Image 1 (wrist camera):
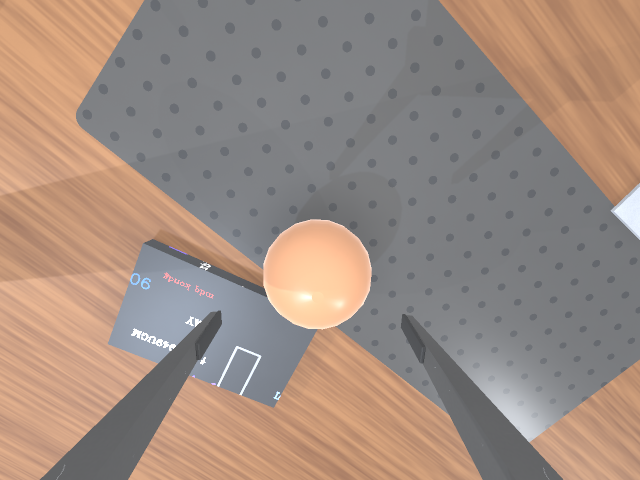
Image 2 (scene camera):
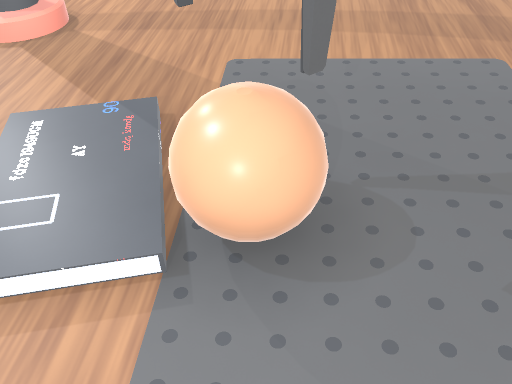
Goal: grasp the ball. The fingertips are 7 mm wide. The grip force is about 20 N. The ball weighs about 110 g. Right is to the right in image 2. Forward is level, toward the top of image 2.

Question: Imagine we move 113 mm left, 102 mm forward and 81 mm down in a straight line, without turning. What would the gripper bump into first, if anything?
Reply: The ball
